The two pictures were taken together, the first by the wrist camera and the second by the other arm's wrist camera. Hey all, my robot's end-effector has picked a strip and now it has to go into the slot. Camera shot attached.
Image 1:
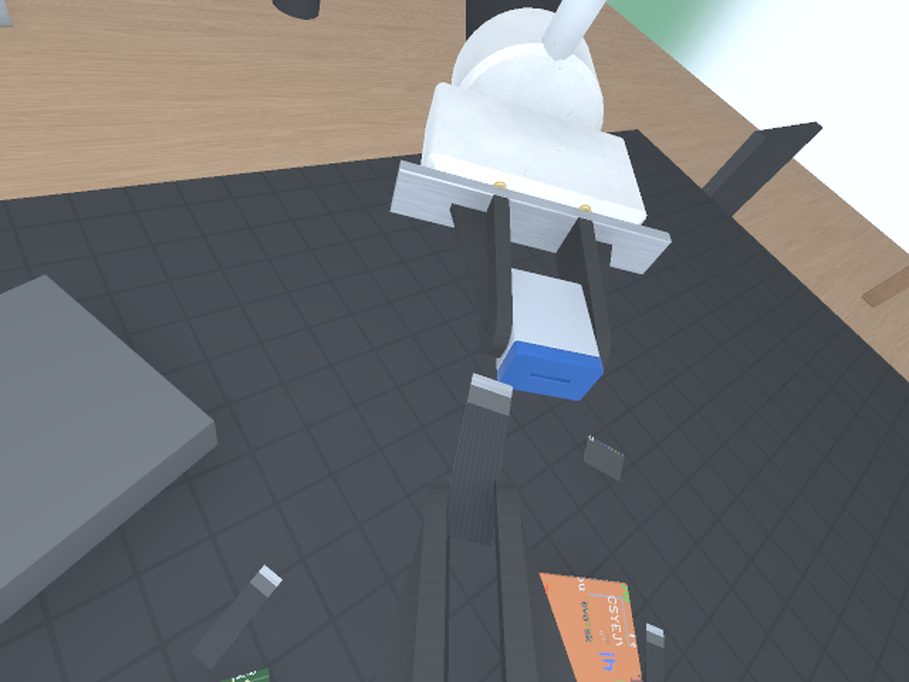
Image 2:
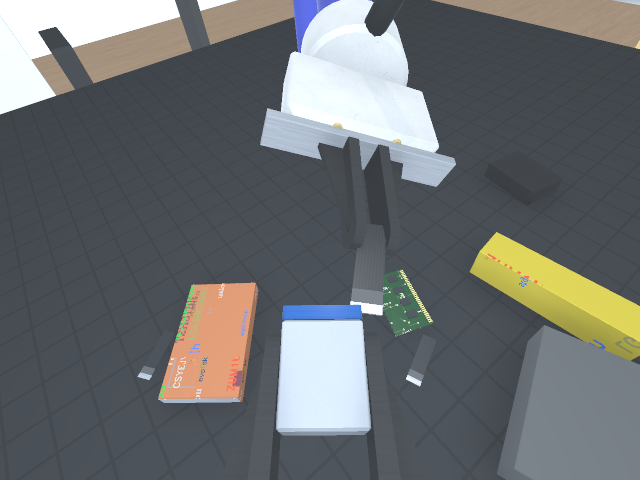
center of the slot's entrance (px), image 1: (549, 378)
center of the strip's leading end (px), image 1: (492, 380)
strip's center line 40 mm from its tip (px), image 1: (469, 517)
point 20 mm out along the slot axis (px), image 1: (559, 439)
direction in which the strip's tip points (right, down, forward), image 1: [0.19, -0.75, 0.63]
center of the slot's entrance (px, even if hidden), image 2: (322, 313)
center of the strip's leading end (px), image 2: (365, 313)
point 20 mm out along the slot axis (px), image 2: (321, 266)
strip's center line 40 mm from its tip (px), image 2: (372, 233)
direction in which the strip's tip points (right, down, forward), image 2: [-0.16, 0.77, -0.62]
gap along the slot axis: 1.5 mm
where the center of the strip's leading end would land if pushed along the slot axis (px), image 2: (366, 317)
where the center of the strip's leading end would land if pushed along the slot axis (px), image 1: (492, 376)
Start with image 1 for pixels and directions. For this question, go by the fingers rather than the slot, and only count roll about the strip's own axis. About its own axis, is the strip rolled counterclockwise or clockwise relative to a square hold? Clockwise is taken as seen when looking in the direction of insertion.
clockwise
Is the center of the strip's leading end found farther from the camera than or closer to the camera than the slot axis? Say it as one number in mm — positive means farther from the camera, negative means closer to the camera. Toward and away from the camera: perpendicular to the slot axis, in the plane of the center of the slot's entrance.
-3.8
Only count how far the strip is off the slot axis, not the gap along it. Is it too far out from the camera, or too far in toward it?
Too far in toward the camera, 3.8 mm.
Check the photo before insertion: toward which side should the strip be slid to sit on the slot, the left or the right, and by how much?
The right, 16.3 mm
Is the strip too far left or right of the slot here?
left
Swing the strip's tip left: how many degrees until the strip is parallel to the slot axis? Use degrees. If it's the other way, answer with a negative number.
10.6
